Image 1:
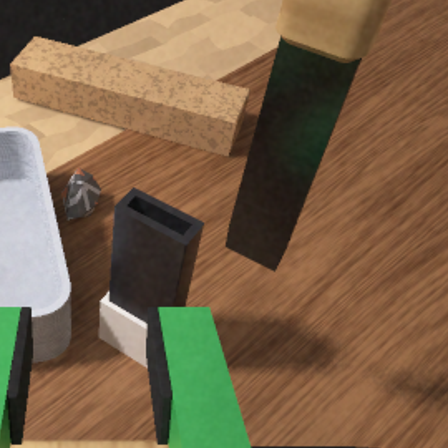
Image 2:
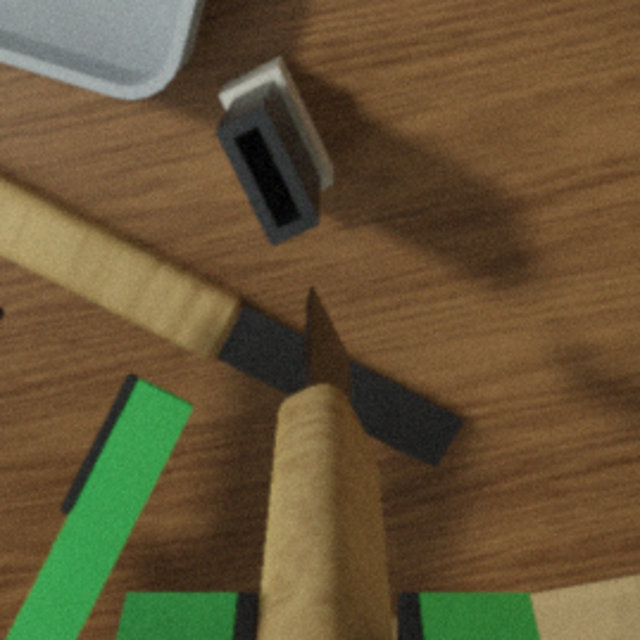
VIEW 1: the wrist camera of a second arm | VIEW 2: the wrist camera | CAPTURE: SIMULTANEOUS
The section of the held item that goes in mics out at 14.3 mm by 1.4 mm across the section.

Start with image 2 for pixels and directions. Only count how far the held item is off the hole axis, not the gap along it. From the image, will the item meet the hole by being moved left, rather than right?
Yes

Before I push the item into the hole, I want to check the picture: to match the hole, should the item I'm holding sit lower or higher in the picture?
higher

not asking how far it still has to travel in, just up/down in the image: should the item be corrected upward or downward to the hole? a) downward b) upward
b

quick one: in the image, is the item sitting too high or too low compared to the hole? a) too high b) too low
b
